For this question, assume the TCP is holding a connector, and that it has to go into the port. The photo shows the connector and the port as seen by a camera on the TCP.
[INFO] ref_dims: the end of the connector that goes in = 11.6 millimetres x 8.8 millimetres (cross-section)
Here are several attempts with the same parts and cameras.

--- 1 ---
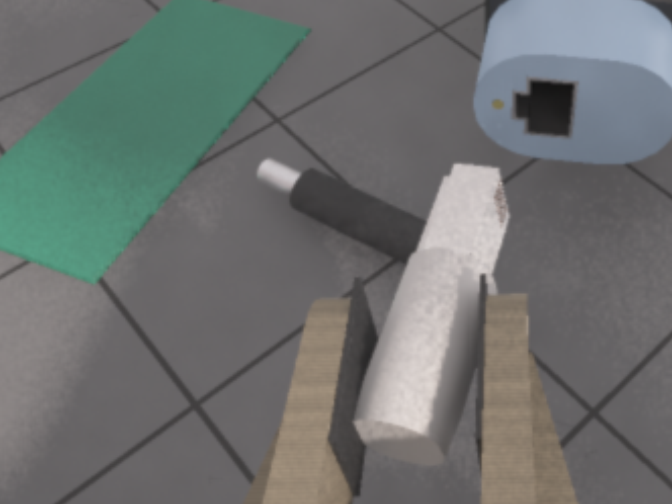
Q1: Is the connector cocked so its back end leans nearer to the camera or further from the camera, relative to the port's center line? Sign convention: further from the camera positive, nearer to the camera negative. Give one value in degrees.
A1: 3.8

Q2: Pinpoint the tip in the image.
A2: (483, 189)

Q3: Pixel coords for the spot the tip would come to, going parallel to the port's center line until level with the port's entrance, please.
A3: (498, 101)

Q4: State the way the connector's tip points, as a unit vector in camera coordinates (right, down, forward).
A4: [0.23, -0.77, 0.60]

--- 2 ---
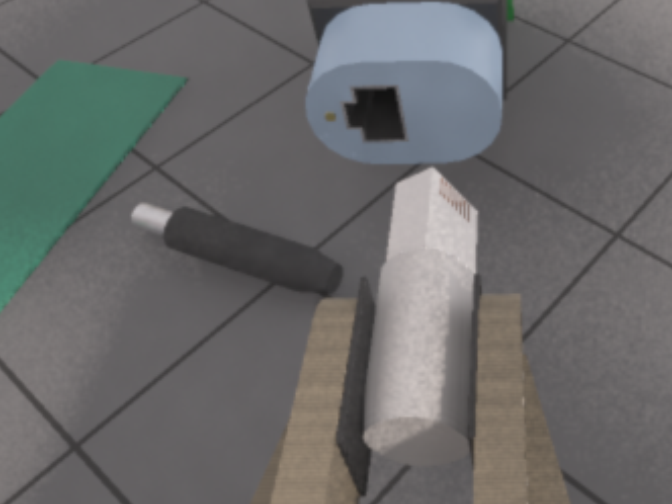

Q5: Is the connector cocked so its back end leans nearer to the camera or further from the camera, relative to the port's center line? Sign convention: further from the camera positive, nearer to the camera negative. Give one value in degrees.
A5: 0.0

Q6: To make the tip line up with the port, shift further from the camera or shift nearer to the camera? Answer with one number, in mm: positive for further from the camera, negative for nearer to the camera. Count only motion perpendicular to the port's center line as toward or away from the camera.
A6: 5.4

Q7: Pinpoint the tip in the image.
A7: (437, 196)

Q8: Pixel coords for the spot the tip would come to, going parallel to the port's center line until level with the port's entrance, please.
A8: (445, 99)

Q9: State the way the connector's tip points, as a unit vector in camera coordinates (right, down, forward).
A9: [-0.01, -0.72, 0.69]

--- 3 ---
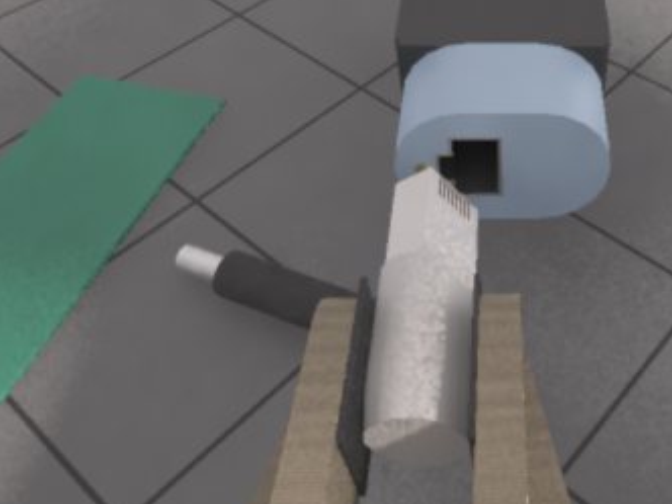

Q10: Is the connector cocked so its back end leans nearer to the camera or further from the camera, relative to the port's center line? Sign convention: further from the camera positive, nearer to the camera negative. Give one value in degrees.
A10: 0.0

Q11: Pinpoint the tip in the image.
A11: (437, 196)

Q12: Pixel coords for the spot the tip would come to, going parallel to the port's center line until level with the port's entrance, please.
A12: (440, 167)

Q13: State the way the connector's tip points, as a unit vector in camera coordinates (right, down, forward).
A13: [-0.01, -0.73, 0.69]

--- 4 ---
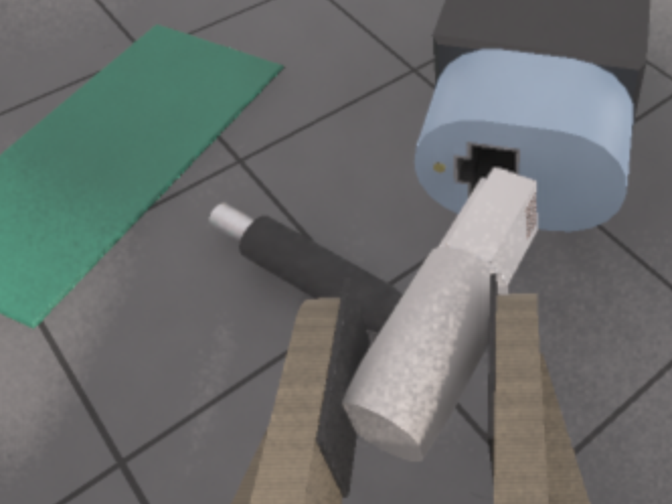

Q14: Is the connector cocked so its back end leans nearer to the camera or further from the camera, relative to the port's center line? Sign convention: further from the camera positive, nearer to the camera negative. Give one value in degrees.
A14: 5.4

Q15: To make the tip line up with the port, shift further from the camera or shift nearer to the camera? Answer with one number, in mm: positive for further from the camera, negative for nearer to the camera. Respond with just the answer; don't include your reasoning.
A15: 4.1

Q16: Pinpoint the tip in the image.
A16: (517, 198)

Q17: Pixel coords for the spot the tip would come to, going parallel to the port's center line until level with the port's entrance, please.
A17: (524, 162)

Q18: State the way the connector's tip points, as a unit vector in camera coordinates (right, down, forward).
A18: [0.42, -0.71, 0.57]

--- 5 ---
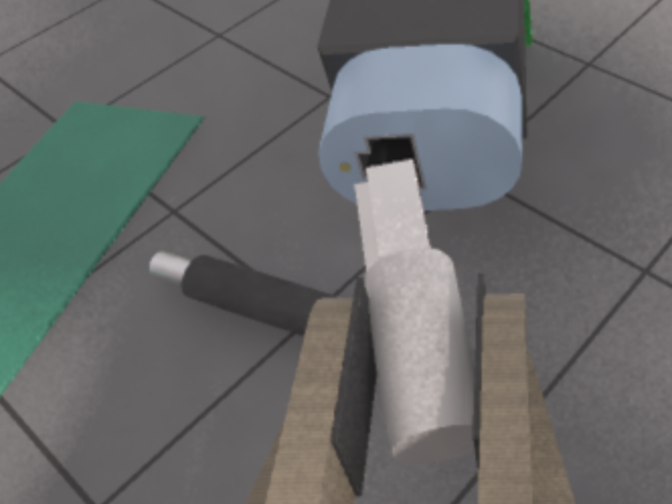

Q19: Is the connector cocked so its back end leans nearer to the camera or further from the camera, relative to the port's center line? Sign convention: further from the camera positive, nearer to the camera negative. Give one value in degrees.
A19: 5.7

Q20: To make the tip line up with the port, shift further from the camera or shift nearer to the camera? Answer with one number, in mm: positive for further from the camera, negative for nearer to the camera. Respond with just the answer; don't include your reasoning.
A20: 9.0

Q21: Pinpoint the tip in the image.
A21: (394, 186)

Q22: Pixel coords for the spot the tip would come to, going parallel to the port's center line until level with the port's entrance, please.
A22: (403, 124)

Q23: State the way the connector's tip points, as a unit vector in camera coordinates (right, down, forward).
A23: [-0.23, -0.80, 0.56]

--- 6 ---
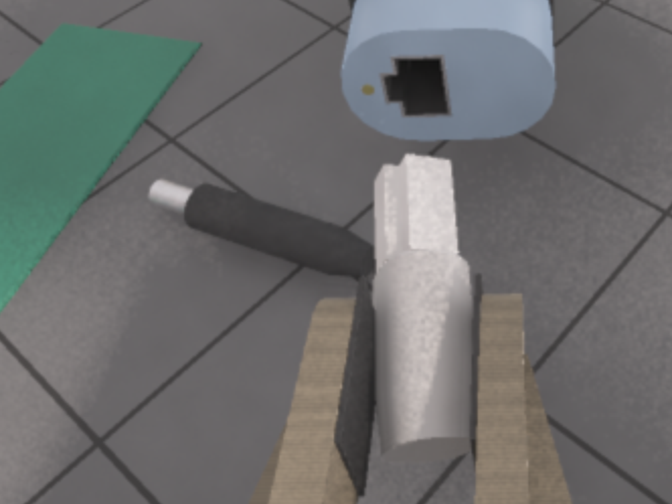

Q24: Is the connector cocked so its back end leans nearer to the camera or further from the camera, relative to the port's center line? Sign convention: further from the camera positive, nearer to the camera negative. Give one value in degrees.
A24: 9.0

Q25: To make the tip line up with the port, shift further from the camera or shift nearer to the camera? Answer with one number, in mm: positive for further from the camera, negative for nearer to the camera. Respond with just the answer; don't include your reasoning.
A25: -1.9

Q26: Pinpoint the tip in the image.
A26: (415, 176)

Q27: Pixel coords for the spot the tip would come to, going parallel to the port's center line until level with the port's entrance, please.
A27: (423, 96)

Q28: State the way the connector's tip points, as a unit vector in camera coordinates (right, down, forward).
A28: [-0.12, -0.85, 0.51]

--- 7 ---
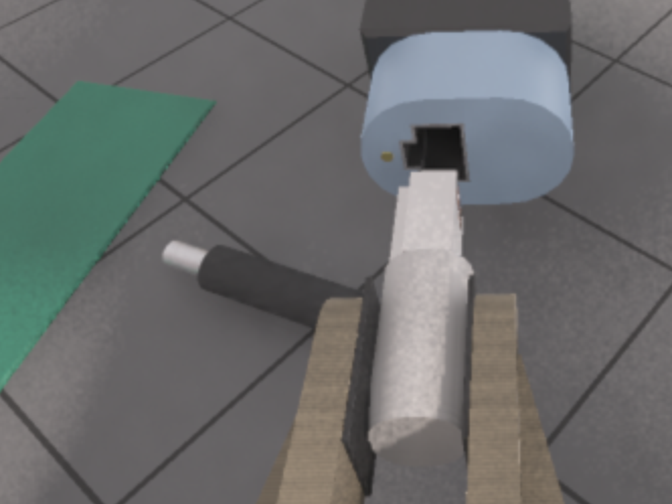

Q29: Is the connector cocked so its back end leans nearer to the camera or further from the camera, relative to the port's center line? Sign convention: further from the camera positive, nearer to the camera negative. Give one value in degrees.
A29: 0.0

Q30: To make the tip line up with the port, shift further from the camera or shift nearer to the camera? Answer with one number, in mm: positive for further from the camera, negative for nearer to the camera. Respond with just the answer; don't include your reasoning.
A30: 0.0

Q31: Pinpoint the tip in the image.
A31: (437, 196)

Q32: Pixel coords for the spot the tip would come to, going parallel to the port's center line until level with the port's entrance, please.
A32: (441, 154)

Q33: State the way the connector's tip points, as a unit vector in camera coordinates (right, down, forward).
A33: [-0.01, -0.72, 0.69]

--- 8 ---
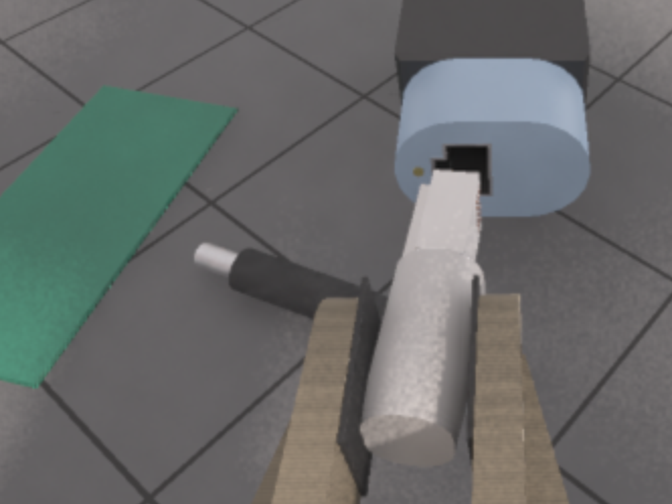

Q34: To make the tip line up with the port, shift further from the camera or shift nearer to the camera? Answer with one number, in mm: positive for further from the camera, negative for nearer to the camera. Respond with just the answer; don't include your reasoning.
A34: 9.6

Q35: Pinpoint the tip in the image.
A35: (458, 197)

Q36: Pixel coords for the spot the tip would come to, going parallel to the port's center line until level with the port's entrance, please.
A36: (462, 129)

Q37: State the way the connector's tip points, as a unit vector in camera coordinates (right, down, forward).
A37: [0.10, -0.72, 0.69]
